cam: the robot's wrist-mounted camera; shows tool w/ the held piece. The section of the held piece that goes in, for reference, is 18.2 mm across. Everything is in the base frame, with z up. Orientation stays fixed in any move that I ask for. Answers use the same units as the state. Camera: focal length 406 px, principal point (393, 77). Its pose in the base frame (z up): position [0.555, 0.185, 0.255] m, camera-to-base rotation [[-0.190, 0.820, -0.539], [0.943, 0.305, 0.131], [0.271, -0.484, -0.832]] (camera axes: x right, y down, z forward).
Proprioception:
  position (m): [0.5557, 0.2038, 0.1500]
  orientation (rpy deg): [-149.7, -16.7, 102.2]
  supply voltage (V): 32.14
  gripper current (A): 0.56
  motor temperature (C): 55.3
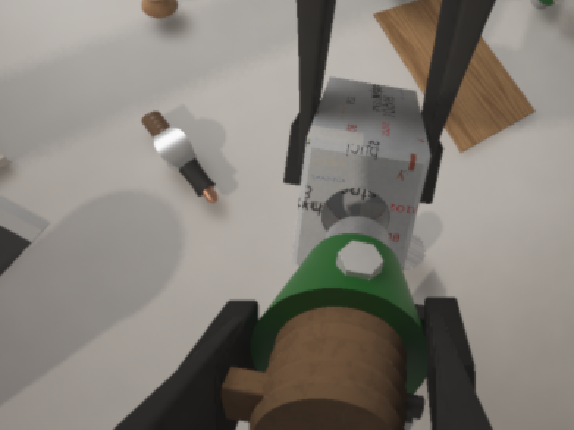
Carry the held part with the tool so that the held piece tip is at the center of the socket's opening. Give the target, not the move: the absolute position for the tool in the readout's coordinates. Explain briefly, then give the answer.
Now at [0.5557, 0.2038, 0.1500]
Move by [-0.0078, -0.0013, -0.0069]
x: 0.5557 - 0.0078 = 0.5479
y: 0.2038 - 0.0013 = 0.2025
z: 0.1500 - 0.0069 = 0.1431
So: [0.5479, 0.2025, 0.1431]
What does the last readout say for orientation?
[-149.7, -16.7, 102.2]
